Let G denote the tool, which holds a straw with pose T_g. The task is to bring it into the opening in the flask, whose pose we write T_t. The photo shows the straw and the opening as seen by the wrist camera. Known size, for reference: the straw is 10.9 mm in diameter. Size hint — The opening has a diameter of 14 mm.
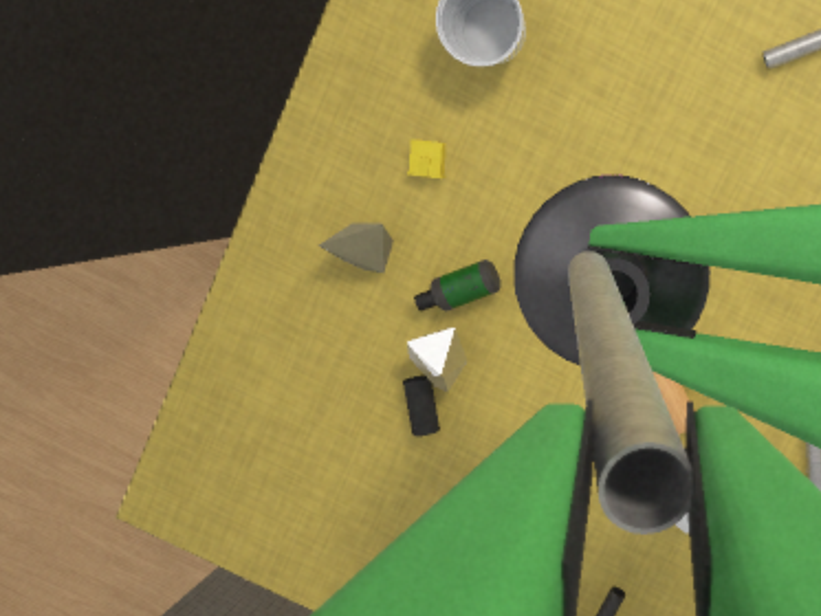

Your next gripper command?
Swing the straw's back end 4° left and 3° toward the top of the picture, pivoting on its tip. Move the straw 6 mm right and 9 mm toward the bottom of the picture. Then guide it straight in.
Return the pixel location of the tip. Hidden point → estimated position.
(588, 271)
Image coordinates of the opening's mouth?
(613, 294)
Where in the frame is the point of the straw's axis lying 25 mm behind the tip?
(593, 290)
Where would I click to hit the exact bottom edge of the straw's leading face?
(588, 292)
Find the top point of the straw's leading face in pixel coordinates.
(588, 251)
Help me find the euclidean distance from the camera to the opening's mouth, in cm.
24.8 cm
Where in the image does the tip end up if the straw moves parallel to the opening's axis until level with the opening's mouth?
(589, 264)
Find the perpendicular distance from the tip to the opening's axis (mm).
11
